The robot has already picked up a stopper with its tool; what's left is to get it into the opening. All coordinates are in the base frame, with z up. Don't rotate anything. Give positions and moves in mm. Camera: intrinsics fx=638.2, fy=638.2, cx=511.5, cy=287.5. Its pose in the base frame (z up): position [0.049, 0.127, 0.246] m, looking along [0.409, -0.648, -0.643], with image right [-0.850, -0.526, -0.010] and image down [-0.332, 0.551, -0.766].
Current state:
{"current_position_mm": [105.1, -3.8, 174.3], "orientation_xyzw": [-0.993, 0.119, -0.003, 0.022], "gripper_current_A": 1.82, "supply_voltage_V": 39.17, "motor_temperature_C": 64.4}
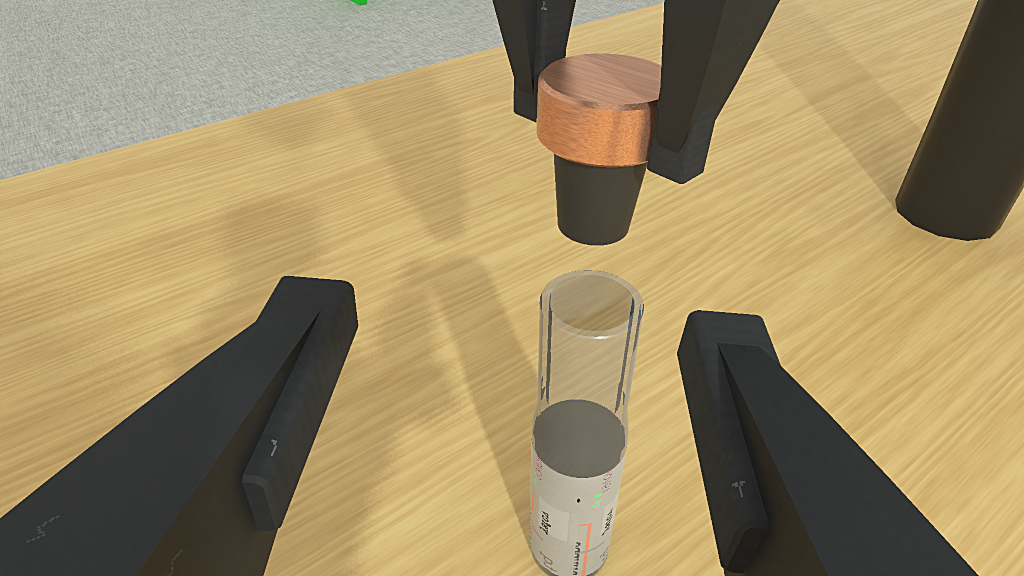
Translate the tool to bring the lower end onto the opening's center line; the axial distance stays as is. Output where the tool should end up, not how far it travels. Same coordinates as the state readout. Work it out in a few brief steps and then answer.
Now at [105.1, -3.8, 174.3]
Move by [-4.9, 7.9, 0.0]
x: 105.1 - 4.9 = 100.2
y: -3.8 + 7.9 = 4.1
z: 174.3 + 0.0 = 174.3
So: [100.2, 4.1, 174.3]
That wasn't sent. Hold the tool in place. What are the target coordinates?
[105.1, -3.8, 174.3]
